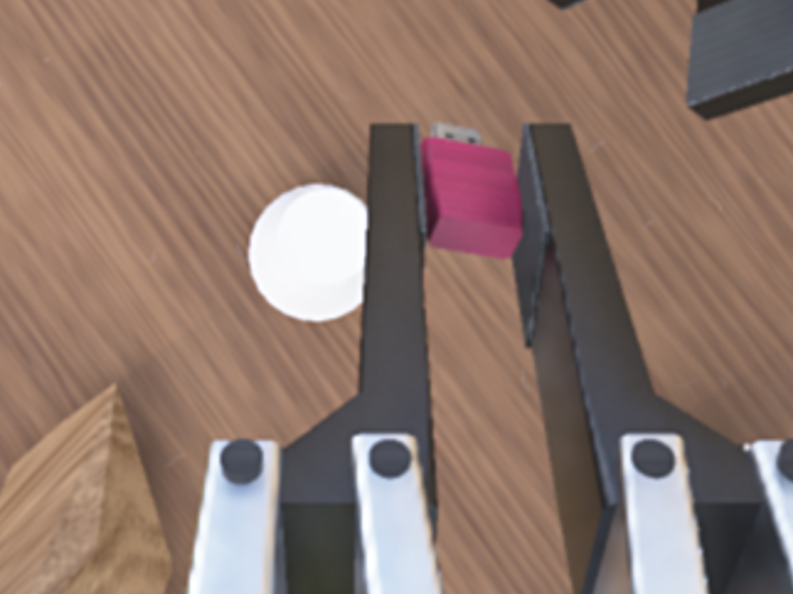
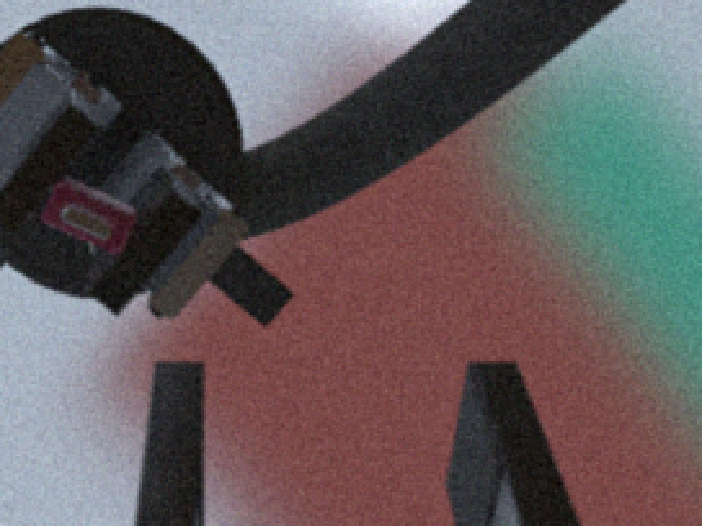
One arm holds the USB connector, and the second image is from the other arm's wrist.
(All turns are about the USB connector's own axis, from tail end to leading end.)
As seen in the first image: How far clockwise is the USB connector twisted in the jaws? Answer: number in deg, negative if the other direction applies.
15.7

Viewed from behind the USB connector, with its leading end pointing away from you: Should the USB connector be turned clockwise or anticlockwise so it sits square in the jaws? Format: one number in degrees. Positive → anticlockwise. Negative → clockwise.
15.7

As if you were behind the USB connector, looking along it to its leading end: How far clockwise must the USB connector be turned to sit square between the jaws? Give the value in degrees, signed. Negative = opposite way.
-15.7

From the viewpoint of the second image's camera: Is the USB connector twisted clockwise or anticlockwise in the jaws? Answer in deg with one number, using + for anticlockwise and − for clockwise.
15.7
